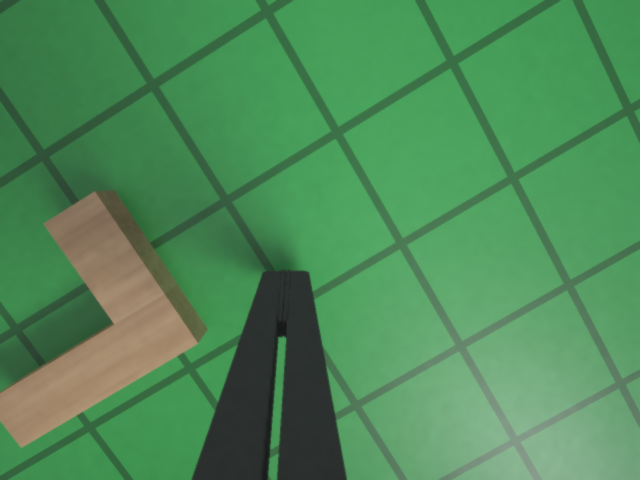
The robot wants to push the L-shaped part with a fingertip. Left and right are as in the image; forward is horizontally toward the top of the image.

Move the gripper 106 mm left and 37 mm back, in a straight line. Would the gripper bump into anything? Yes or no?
Yes
